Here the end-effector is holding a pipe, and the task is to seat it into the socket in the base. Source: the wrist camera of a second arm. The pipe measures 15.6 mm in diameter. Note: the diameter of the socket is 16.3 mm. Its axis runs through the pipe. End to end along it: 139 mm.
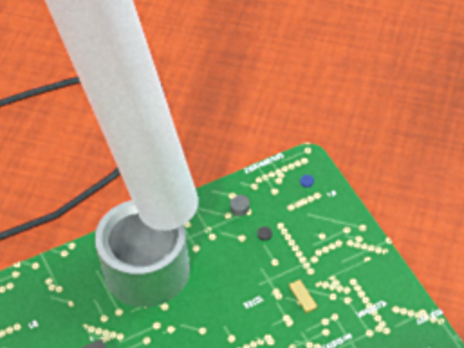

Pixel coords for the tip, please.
(167, 204)

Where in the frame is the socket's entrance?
(140, 235)

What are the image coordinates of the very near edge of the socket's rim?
(144, 262)

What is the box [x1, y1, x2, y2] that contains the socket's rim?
[107, 209, 172, 262]

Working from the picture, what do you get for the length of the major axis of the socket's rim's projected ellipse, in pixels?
65 px

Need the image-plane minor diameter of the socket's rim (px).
53 px

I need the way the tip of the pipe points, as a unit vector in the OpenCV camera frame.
[0.12, 0.45, 0.89]

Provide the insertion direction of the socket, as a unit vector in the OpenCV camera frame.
[0.00, 0.51, 0.86]

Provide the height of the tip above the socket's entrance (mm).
1 mm

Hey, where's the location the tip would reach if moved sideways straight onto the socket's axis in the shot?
(139, 232)

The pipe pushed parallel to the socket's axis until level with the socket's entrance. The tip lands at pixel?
(168, 206)

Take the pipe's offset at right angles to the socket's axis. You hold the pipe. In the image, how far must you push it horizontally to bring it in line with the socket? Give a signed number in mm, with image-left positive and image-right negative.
+8 mm

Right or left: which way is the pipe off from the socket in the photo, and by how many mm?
Right, 8 mm

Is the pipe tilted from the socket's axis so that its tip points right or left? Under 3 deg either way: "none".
right

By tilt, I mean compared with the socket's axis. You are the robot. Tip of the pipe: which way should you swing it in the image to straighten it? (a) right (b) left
b

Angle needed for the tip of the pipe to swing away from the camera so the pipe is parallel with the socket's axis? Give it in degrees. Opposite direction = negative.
-2

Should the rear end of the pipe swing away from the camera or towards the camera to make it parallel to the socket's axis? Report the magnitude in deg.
away, 2 deg

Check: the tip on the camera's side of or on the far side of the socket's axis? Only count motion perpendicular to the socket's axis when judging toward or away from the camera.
far side
